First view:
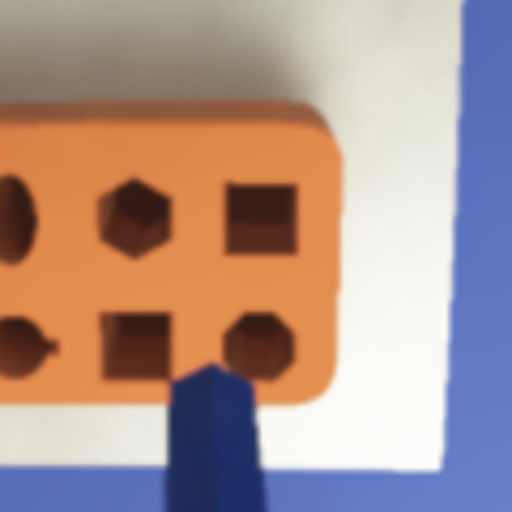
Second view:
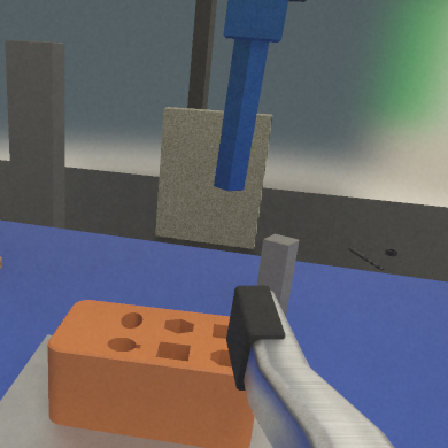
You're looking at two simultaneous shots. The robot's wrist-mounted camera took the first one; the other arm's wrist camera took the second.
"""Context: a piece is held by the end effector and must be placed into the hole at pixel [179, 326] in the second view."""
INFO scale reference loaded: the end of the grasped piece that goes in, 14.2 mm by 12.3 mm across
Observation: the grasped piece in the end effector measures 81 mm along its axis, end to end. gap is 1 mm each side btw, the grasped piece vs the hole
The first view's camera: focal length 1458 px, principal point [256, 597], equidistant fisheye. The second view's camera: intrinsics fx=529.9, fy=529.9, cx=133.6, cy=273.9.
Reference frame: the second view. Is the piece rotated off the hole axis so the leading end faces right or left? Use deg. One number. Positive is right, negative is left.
-2

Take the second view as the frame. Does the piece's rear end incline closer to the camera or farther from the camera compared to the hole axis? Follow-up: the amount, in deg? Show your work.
If it were straight, the piece would be seen about 78° from end-on
It's seen about 71° from end-on
Its rear end leans 78 - 71 = 7° closer to the camera, so its leading end points farther from the camera
=> Closer, 7 deg

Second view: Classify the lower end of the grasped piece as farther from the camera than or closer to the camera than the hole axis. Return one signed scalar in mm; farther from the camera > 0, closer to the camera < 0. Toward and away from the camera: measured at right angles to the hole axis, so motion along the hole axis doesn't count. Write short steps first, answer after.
Leading end at [229, 185], hole at [179, 326]
Gap along the axis ≈ 74.4 mm
Pushed straight in, it lands at [211, 343]
Its miss has a component of 14.0 px closer to the camera
Scale that way ≈ 0.97 px/mm
Offset = 14.0 / 0.97 = 14.4 mm
=> -14.4

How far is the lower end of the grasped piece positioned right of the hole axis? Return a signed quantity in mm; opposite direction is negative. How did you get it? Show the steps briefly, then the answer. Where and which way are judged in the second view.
Leading end at [229, 185], hole at [179, 326]
Gap along the axis ≈ 74.4 mm
Pushed straight in, it lands at [211, 343]
Its miss has a component of 33.5 px right
Scale that way ≈ 2.1 px/mm
Offset = 33.5 / 2.1 = 16.0 mm
=> 16.0
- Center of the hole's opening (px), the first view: [134, 219]
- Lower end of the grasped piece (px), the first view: [210, 406]
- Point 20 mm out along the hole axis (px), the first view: [125, 238]
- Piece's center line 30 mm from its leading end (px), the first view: [214, 506]
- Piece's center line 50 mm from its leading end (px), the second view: [249, 56]
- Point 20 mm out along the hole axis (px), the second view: [182, 289]
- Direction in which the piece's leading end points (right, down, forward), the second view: [-0.06, 0.87, 0.49]
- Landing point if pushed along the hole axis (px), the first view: [220, 290]
